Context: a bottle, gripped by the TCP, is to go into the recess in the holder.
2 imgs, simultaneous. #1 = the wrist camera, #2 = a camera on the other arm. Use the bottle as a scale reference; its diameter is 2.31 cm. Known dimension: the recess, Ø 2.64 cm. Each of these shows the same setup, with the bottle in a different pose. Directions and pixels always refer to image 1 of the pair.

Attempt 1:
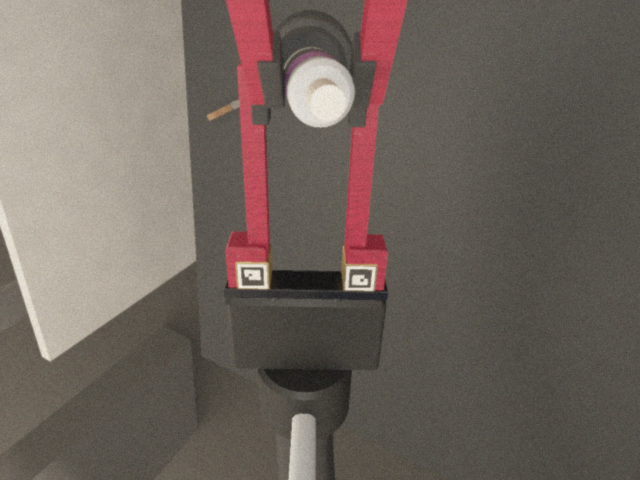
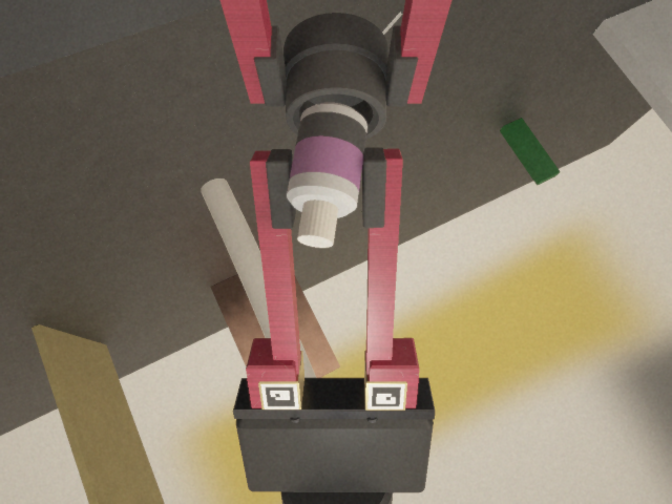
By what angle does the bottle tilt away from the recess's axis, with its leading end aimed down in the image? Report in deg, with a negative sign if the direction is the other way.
0
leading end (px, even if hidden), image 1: (310, 77)

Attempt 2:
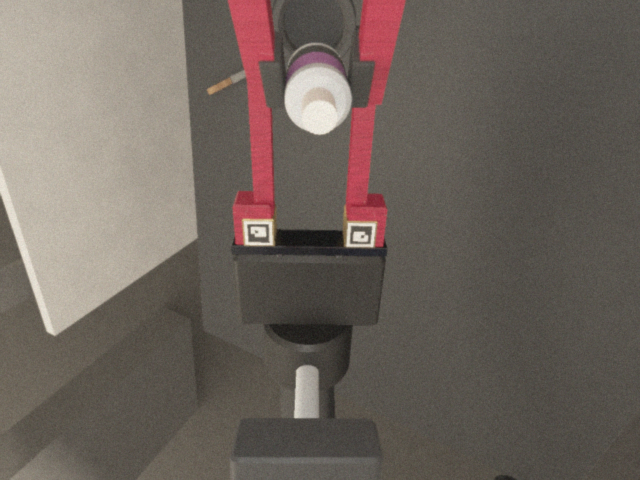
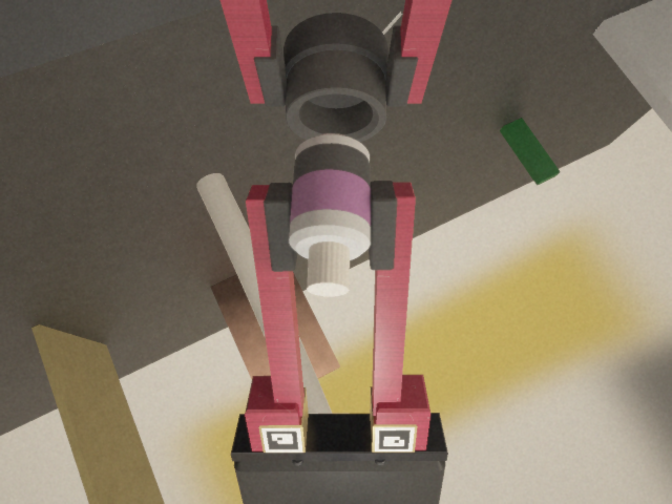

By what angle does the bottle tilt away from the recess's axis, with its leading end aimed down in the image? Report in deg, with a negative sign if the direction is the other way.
-7
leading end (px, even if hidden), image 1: (315, 71)
